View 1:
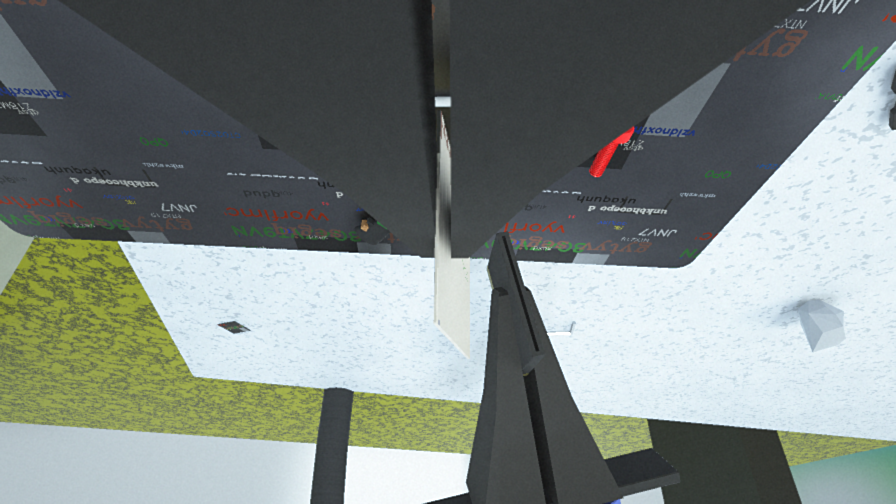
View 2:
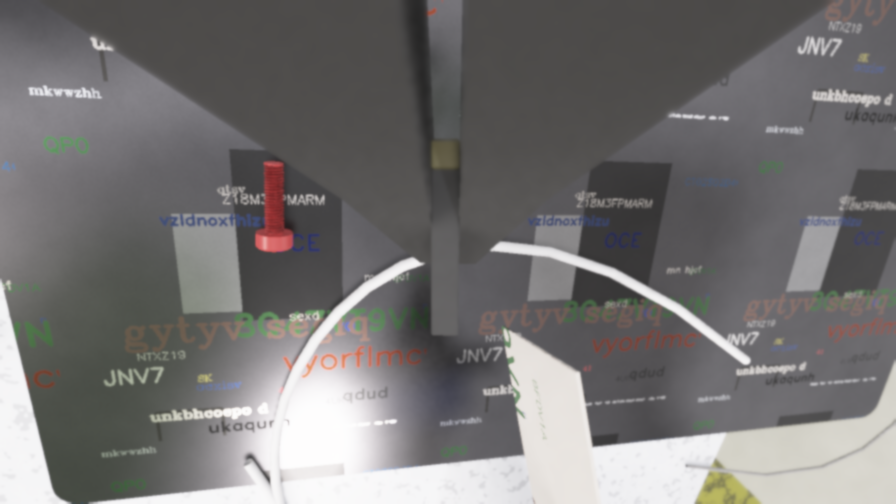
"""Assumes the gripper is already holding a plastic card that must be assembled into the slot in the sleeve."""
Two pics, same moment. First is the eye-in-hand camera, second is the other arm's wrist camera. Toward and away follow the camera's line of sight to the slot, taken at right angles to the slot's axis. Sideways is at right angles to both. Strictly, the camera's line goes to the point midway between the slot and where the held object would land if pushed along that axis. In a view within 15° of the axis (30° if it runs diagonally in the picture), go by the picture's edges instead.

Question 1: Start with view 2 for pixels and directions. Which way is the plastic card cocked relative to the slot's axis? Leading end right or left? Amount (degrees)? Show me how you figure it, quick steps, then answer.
Leading end at (532, 344)
30 mm back along its center line: (550, 446)
If it were straight, that would be at (528, 441)
The difference has a component of 21.0 px right
At about 3.53 px/mm, that's 21.0 / 3.53 = 5.9 mm
Its back end leans asin(5.9 / 30) = 11° that way, so its leading end points left
Answer: left, 11°
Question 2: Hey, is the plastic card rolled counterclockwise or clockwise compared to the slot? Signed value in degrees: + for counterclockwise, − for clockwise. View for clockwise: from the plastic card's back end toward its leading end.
-13
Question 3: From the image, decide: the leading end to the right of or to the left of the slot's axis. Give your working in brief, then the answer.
Leading end at (532, 344), slot at (447, 297)
Gap along the axis ≈ 12.9 mm
Pushed straight in, it lands at (534, 299)
Its miss has a component of 87.4 px right
Scale that way ≈ 3.65 px/mm
Offset = 87.4 / 3.65 = 23.9 mm
Answer: right
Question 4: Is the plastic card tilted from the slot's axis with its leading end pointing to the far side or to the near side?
far side
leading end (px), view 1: (468, 291)
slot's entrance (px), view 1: (519, 290)
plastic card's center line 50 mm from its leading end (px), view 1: (454, 254)
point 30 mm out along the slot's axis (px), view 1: (533, 261)
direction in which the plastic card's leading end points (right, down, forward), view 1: [0.13, 0.30, 0.94]
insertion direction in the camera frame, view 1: [-0.04, 0.43, 0.90]
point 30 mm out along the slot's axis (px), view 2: (446, 398)
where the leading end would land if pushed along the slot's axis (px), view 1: (466, 301)
